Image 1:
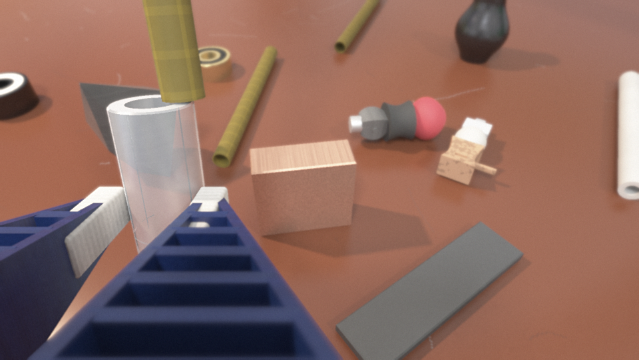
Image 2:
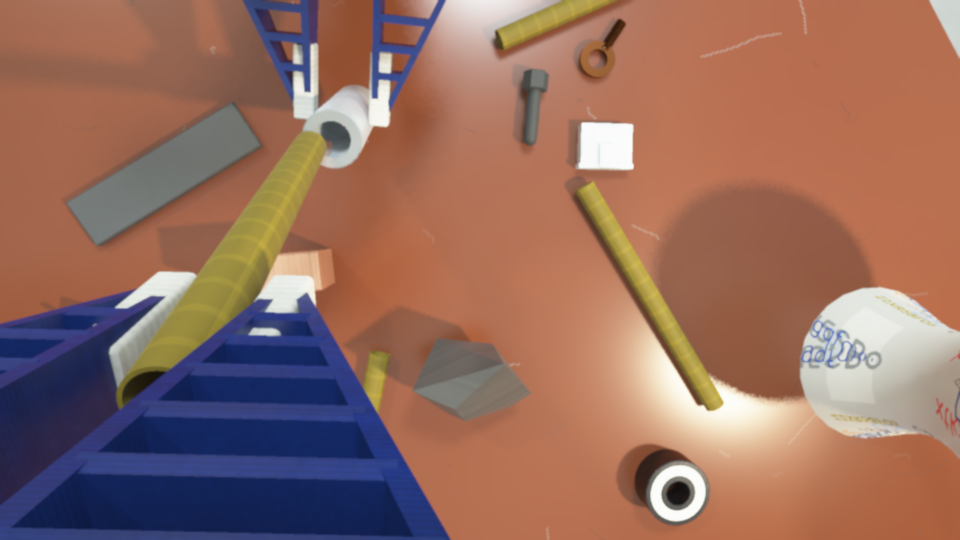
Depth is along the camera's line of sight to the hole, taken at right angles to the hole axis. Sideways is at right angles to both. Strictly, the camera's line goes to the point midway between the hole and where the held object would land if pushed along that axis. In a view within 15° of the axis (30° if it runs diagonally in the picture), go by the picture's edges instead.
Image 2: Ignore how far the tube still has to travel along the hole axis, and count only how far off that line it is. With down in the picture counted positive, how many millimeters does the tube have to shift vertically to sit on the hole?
-2.0 mm
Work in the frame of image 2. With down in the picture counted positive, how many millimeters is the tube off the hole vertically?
2.0 mm
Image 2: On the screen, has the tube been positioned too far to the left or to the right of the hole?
It has been positioned too far to the left.
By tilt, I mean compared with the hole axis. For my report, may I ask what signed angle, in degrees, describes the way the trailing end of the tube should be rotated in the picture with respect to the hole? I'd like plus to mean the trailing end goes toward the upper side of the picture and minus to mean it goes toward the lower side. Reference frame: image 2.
+1.6°
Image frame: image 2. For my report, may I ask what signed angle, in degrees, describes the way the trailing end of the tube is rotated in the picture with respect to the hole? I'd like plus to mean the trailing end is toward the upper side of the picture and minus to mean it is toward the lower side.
-1.6°
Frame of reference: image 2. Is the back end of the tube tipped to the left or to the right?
right
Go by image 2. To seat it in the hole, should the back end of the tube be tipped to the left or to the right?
left
